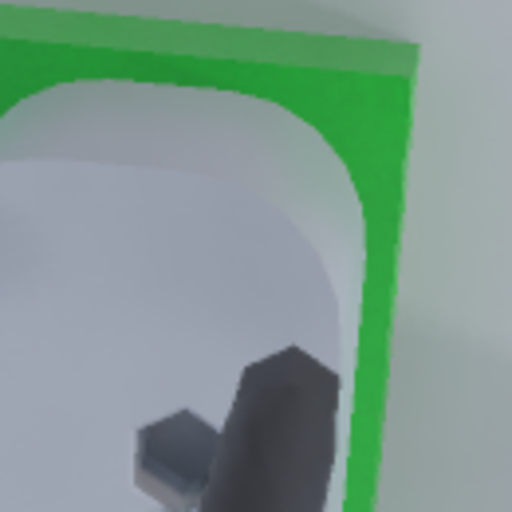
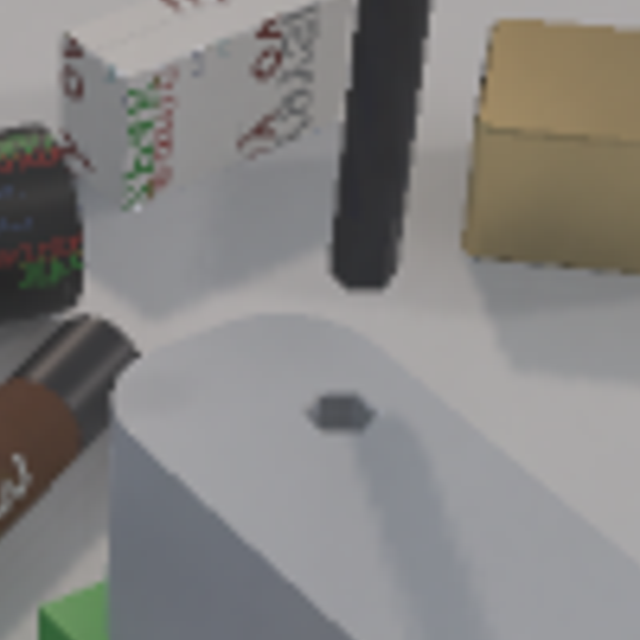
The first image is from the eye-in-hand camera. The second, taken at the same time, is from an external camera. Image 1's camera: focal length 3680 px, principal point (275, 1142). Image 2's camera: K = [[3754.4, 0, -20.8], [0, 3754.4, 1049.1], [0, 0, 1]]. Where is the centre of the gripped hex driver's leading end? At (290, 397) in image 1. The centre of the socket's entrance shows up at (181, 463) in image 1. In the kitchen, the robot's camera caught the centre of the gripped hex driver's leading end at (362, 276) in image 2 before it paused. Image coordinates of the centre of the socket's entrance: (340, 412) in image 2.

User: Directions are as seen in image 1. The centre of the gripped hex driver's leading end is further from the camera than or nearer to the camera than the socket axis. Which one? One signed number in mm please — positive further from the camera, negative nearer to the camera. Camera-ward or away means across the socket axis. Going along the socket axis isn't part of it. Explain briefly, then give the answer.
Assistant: Image 1: tip at (290, 397), socket at (181, 463)
Image 2: tip at (362, 276), socket at (340, 412)
Let g be the gap along the axis, d the offset away from image 1's camera, and s the offset to the right in image 1
s ≈ 6.0 mm
In image 1 it looks -7.1 mm out along the axis: 0.28 g + 0.96 d - 0.04 s = -7.1
In image 2 it looks 15.3 mm out along the axis: 0.81 g - 0.53 d + 0.25 s = 15.3
Solving: g = 10.4 mm, d = -10.2 mm
So: -10.2

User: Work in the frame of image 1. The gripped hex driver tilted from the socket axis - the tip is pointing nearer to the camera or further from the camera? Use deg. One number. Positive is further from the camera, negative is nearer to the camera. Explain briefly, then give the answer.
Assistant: If it were straight, the gripped hex driver would be seen about 15° from end-on
It's seen about 17° from end-on
Its tail end leans 17 - 15 = 2° further from the camera, so its tip points nearer to the camera
So: -2

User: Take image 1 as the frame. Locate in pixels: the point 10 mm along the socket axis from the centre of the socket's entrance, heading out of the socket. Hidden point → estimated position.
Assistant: (167, 500)

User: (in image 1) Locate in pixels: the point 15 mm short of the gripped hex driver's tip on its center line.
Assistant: (274, 462)

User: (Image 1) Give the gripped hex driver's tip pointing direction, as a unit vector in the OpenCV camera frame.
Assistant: [0.08, -0.47, 0.88]

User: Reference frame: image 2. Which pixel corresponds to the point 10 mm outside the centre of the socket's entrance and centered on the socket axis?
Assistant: (346, 338)

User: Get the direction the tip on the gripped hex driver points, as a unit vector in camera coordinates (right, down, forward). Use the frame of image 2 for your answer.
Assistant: [-0.02, 0.67, 0.74]

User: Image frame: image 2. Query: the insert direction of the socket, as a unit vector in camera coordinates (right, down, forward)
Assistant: [0.00, 0.70, 0.71]

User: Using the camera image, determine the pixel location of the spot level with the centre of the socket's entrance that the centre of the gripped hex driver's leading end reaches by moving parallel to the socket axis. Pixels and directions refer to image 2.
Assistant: (355, 352)

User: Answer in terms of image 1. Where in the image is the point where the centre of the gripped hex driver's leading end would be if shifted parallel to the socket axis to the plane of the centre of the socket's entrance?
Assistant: (300, 362)

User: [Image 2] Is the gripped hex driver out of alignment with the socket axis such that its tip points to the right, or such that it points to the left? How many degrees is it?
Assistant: 2 deg left

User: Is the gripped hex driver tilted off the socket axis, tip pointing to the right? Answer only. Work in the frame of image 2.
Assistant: No

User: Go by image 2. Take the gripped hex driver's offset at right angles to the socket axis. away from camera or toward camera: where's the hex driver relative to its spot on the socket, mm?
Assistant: away from camera, 11.8 mm

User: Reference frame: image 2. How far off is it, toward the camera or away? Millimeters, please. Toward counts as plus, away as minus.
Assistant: -11.8 mm
